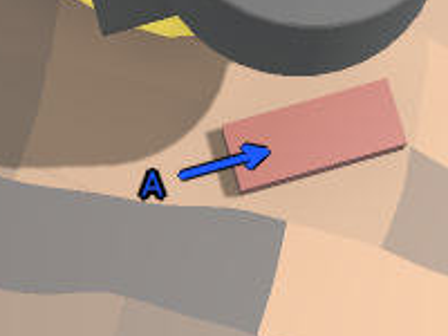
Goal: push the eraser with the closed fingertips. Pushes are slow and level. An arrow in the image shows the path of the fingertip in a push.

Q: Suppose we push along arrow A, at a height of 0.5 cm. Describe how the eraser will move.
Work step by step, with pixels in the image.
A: The push goes from (182, 175) to (264, 151).
In the image, it goes mostly right.
The center of mass is at (313, 137).
The push's line passes through the center of mass.
Pushing right, through the center of mass, slides it with almost no turn.
Answer: It slides along with almost no turn.
